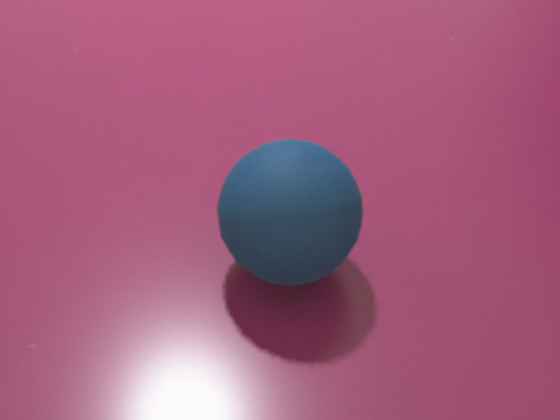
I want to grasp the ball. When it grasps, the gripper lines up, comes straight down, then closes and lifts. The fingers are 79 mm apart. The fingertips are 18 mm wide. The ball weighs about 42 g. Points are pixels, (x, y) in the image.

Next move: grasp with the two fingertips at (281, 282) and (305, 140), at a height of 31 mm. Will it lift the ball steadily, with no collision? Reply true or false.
true
